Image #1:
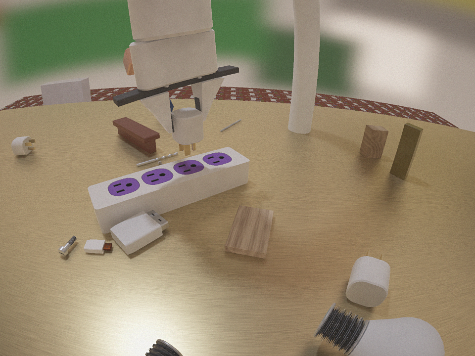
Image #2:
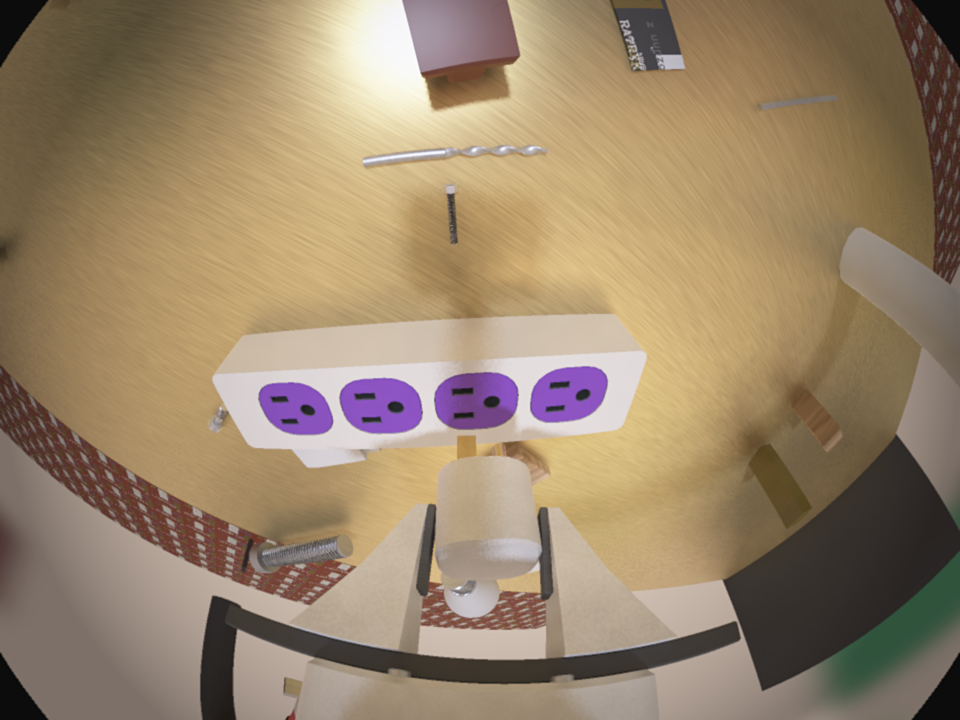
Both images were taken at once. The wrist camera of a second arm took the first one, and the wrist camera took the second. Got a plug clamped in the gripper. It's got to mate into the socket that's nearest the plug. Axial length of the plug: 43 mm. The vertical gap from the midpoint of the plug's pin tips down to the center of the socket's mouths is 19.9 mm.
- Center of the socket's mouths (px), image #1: (188, 166)
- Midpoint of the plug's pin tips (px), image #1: (189, 151)
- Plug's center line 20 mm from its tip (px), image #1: (187, 134)
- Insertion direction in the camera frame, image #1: [-0.05, 0.85, 0.52]
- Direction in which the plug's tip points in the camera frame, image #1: [-0.01, 0.84, 0.55]
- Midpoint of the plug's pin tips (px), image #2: (481, 447)
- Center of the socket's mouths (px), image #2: (476, 403)
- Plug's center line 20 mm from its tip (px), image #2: (484, 496)
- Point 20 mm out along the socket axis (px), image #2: (481, 442)
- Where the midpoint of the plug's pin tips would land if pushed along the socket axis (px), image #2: (476, 408)
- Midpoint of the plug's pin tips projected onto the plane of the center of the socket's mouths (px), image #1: (189, 167)
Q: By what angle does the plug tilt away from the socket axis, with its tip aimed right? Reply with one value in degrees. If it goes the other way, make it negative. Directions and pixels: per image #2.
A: 3
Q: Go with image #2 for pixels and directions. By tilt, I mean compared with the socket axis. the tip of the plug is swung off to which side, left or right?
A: right
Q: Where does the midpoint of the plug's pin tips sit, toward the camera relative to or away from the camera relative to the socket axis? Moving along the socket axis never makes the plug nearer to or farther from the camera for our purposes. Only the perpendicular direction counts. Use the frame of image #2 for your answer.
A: Away
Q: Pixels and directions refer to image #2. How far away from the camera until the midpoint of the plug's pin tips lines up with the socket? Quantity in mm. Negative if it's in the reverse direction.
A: -2.7
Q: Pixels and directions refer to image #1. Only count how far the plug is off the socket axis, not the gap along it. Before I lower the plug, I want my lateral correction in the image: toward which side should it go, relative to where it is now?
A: The left.
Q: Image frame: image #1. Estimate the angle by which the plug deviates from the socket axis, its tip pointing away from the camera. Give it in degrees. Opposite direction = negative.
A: 1
